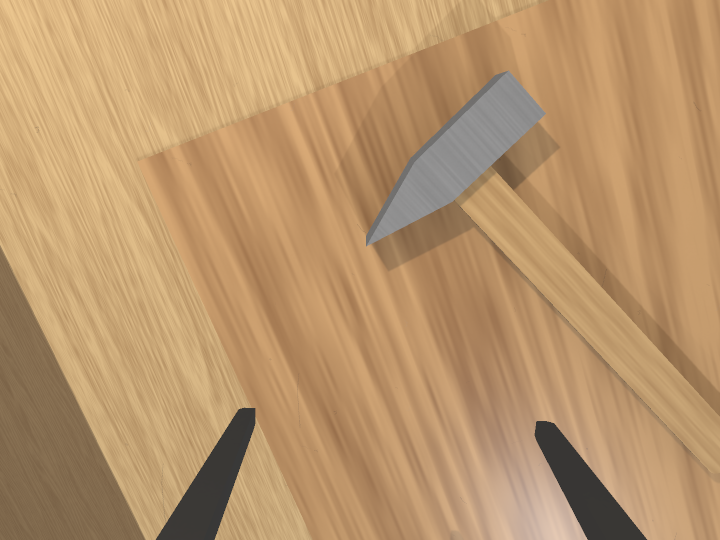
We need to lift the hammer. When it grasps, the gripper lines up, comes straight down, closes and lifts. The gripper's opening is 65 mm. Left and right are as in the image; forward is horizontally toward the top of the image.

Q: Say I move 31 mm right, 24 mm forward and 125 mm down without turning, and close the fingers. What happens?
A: A finger hits the hammer on the way in.
